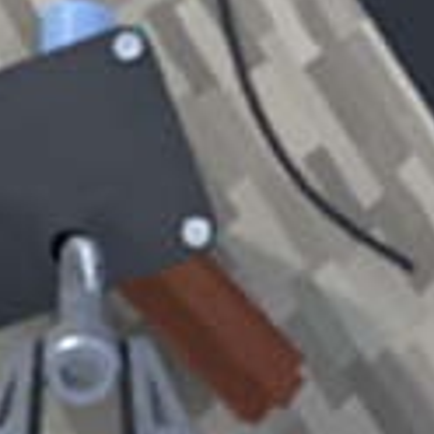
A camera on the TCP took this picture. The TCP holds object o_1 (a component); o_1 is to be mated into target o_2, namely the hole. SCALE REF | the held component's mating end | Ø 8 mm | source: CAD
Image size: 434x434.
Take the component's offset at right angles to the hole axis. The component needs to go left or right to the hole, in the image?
Left
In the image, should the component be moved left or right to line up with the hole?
Left
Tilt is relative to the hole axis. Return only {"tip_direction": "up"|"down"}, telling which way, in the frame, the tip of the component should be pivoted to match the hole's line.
{"tip_direction": "down"}
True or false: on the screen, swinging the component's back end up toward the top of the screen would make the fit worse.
False
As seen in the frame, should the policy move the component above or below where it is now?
Below
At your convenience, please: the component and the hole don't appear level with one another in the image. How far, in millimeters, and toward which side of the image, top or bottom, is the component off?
Toward the top, 2 mm
